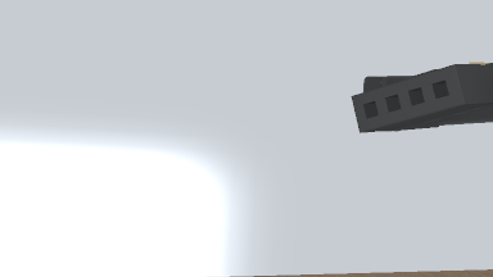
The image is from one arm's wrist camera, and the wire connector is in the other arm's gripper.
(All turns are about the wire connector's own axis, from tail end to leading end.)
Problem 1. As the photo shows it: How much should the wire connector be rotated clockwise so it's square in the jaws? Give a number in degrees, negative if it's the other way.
17

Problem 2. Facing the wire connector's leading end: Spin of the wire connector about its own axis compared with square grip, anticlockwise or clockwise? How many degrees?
anticlockwise, 17°

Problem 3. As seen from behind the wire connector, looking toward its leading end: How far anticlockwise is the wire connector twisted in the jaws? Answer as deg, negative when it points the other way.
-17
